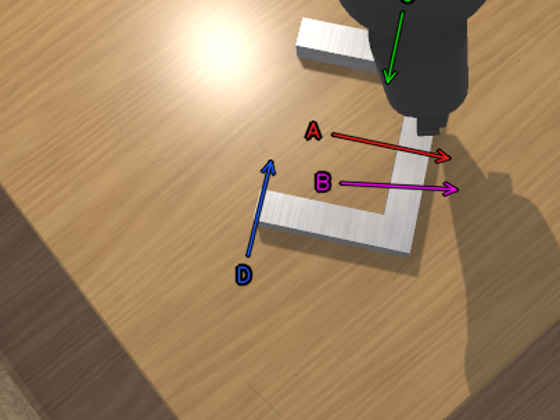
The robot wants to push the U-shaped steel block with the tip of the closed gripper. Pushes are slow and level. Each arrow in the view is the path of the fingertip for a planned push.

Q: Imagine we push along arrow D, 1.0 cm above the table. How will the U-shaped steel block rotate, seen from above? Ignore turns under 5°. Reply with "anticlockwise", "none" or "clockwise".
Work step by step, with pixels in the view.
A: The push goes from [247, 255] to [270, 161].
In the view, it goes mostly up.
The center of mass is at [373, 139].
The push's line passes left of the center of mass.
Pushing up, left of the center of mass, turns it clockwise.
Answer: clockwise
